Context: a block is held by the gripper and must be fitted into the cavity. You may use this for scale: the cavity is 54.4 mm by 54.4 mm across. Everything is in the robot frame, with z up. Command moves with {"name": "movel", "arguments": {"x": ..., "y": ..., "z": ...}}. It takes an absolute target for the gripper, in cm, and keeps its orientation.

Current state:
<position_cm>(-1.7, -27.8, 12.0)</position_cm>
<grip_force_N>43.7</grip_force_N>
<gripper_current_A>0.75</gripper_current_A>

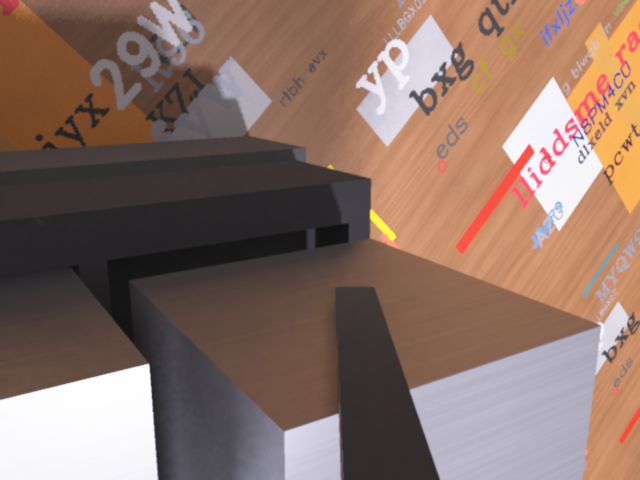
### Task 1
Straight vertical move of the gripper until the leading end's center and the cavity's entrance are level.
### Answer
{"name": "movel", "arguments": {"x": -1.7, "y": -27.8, "z": 11.0}}
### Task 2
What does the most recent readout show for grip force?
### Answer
43.7 N
